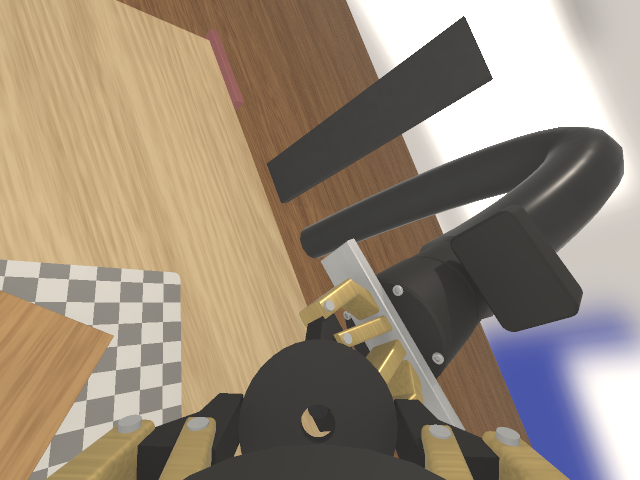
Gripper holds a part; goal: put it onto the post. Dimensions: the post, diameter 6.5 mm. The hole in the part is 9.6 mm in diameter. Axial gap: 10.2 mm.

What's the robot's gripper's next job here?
It's lined up and straight, so slide it straight on.
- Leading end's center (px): (318, 418)
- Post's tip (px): (318, 407)
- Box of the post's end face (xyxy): [307, 396, 328, 419]
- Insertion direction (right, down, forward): [-0.01, 0.23, 0.97]
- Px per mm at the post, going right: 3.1
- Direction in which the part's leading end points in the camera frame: [0.00, 0.23, 0.97]
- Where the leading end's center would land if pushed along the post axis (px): (318, 407)
